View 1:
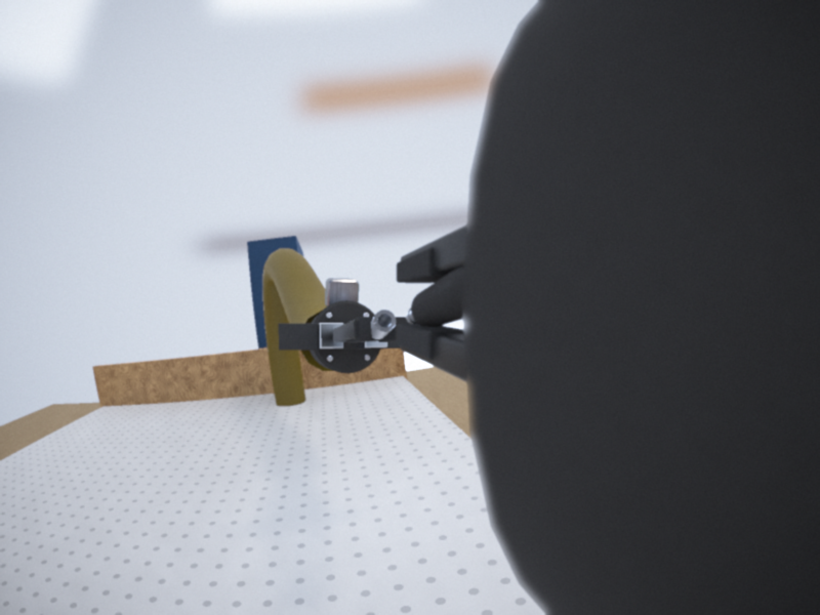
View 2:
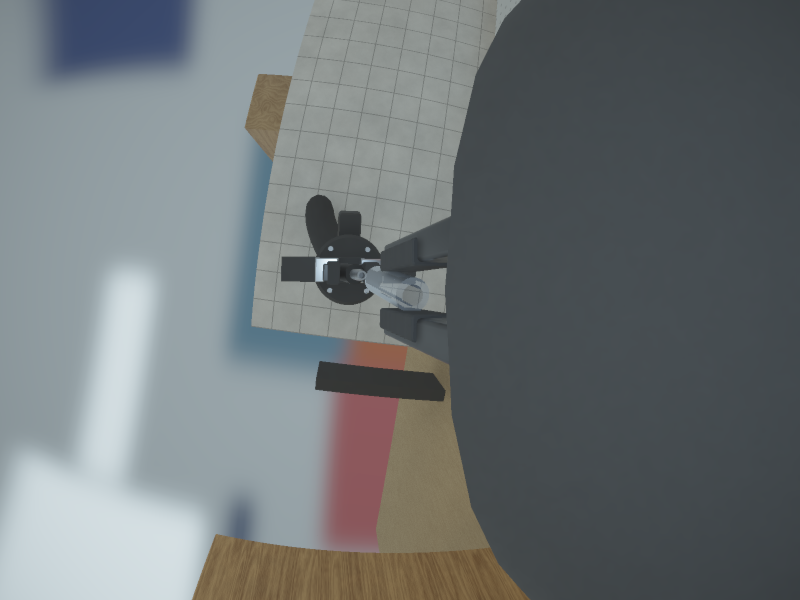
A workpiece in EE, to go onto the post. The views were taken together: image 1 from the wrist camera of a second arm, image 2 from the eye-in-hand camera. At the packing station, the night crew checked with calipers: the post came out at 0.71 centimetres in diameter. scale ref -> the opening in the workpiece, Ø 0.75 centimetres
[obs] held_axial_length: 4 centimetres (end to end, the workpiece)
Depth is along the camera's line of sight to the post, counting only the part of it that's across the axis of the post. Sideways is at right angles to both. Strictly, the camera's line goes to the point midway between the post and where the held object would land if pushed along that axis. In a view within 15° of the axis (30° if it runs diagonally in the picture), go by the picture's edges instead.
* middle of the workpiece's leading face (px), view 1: (384, 320)
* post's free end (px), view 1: (412, 316)
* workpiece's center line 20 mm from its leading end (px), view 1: (380, 325)
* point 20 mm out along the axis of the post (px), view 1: (400, 322)
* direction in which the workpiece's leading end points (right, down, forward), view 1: [0.17, -0.19, -0.97]
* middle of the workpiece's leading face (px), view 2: (378, 279)
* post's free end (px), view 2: (361, 275)
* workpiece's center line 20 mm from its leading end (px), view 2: (393, 286)
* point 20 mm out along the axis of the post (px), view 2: (370, 276)
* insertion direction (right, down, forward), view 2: [-0.30, -0.09, 0.95]
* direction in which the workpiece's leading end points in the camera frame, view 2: [-0.33, -0.17, 0.93]
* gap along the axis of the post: 54.3 mm
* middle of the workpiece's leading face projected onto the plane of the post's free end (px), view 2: (354, 275)
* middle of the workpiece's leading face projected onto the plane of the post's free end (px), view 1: (412, 305)
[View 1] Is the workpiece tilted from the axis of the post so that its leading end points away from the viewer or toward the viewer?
toward
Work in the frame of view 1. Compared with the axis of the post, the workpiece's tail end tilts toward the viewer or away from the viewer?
away
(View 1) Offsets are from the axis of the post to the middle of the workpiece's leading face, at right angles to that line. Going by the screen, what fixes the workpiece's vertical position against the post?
Bring it lower
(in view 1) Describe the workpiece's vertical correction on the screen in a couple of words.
Move it down
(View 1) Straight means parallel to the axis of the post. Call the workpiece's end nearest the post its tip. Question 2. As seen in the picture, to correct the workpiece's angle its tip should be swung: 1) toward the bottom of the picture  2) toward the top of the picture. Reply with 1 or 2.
1
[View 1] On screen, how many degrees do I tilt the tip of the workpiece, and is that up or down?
4°, down
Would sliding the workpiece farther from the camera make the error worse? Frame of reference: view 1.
Yes
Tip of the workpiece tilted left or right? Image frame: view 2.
Left
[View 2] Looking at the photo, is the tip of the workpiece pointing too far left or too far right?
It's pointing too far left.
